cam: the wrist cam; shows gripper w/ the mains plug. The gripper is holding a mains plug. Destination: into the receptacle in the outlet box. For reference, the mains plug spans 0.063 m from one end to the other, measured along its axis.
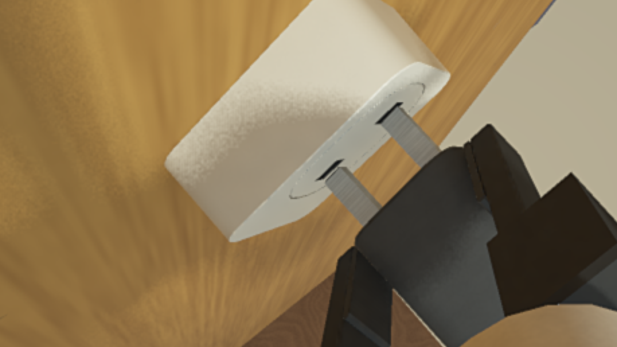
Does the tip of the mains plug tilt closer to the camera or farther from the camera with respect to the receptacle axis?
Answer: farther
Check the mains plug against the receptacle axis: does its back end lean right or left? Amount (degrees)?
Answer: right, 2°
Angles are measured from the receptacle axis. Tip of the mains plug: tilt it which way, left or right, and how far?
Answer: 2° to the right
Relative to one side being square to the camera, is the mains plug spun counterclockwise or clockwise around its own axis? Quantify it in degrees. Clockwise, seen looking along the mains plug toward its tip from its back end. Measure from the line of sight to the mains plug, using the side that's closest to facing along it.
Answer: counterclockwise, 16°
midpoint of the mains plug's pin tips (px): (361, 144)
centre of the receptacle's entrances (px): (359, 142)
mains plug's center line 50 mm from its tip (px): (492, 286)
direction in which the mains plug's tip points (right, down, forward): [-0.68, -0.73, 0.08]
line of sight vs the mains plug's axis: 75°
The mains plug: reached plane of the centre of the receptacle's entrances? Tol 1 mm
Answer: yes
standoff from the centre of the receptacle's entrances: 0.9 mm
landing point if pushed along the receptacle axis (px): (359, 142)
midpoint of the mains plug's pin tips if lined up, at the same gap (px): (361, 144)
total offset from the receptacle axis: 0.4 mm
